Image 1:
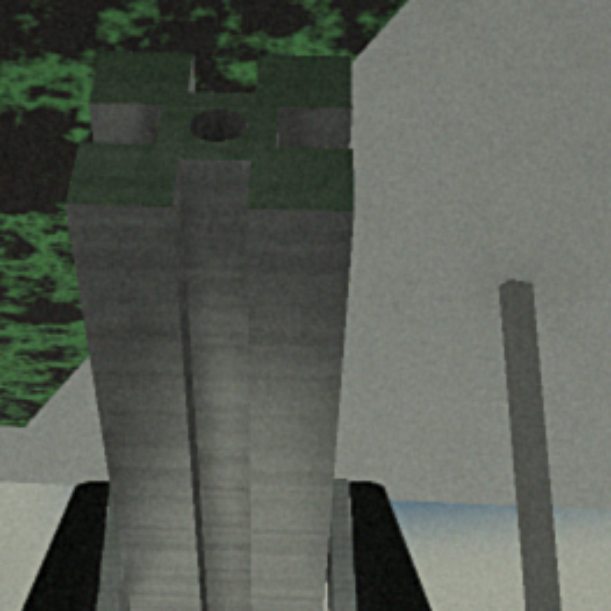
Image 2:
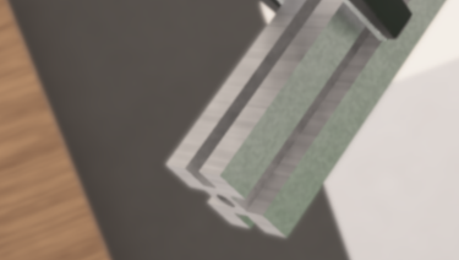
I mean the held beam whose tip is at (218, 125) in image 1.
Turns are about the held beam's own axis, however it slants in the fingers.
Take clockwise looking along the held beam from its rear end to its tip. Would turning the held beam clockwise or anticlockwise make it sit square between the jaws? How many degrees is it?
Clockwise, 2 degrees

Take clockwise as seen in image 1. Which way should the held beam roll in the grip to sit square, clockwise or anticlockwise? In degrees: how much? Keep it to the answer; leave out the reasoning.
Anticlockwise, 2 degrees

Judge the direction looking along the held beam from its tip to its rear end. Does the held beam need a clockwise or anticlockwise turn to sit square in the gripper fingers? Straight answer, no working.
Anticlockwise
